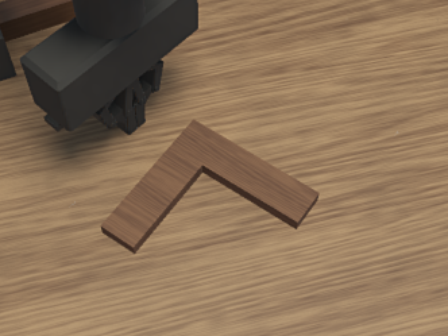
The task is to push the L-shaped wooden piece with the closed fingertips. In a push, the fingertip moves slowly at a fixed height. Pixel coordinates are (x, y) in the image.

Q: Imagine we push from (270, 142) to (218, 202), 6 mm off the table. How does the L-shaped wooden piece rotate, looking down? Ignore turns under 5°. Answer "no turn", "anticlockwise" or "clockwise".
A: clockwise
